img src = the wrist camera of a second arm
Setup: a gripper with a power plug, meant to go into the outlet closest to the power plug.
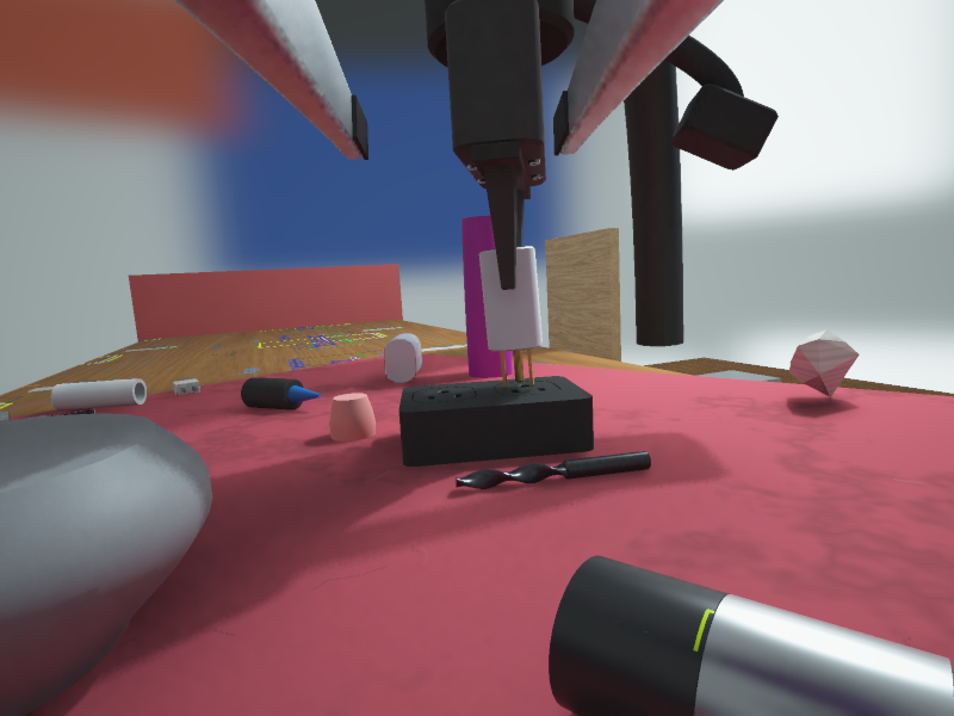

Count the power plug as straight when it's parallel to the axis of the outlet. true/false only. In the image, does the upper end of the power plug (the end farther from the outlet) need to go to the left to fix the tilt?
false
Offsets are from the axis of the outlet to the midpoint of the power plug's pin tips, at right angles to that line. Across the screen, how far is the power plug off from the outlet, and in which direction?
3 mm to the left
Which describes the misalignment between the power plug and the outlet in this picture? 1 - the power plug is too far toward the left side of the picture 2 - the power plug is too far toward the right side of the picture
1
